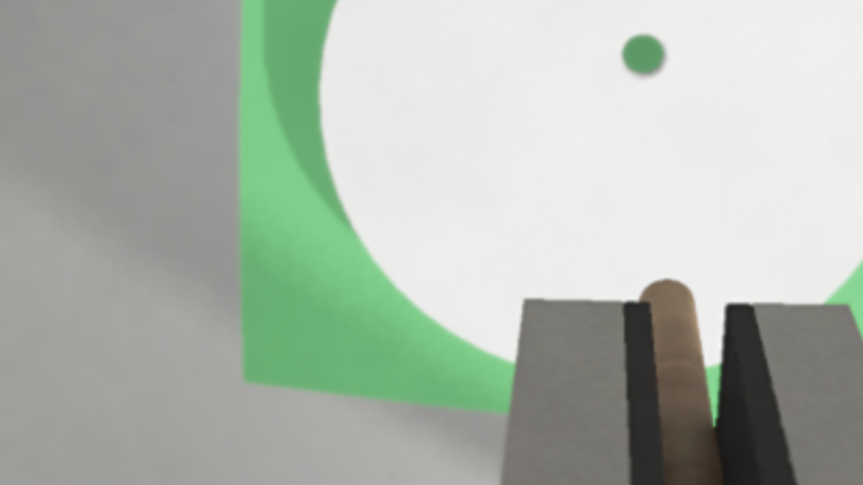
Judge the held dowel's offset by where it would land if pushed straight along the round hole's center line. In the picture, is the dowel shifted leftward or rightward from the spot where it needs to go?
It's shifted leftward.
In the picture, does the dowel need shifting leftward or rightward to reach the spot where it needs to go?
It needs shifting rightward.
